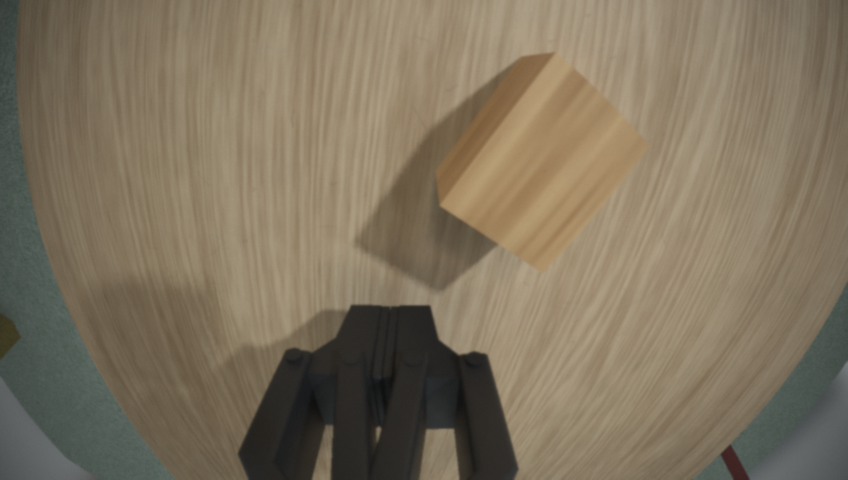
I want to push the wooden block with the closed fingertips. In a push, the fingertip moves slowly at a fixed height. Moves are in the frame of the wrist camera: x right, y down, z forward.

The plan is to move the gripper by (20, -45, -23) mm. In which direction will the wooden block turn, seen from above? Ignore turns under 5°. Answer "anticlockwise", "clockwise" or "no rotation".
clockwise

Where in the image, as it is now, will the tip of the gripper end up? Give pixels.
(462, 180)

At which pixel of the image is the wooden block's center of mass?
(535, 157)

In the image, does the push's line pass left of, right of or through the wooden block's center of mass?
Left of it
